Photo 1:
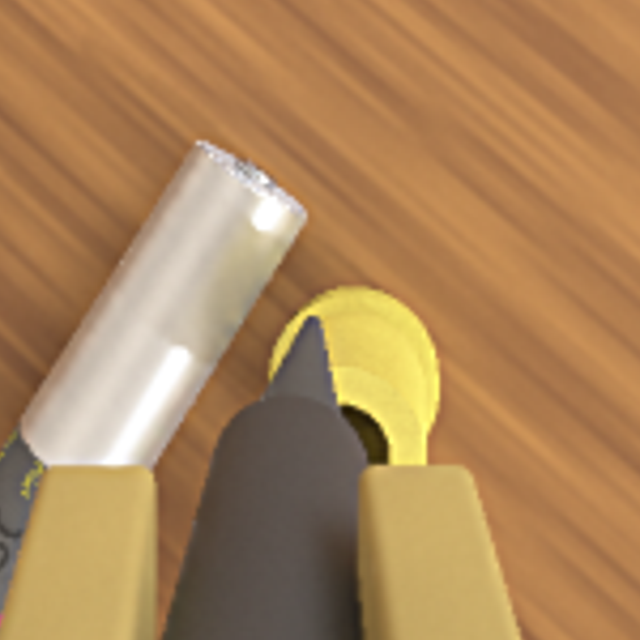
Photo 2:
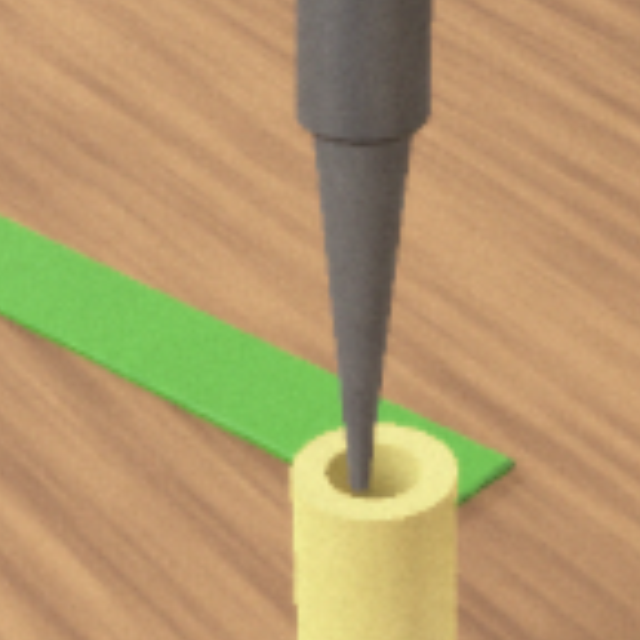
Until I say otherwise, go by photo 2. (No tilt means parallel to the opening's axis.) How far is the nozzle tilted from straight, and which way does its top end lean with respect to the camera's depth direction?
8 degrees, top end away from the camera
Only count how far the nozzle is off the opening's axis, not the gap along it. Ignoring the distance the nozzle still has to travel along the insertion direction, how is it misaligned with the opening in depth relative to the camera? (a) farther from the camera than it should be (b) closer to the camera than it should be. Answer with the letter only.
b
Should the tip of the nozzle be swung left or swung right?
It should be swung right.
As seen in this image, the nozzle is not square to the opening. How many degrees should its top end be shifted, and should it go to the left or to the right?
2 degrees, to the left
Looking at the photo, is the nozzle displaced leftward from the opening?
Yes
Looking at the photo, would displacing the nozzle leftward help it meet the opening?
No
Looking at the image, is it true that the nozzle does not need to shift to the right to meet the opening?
No
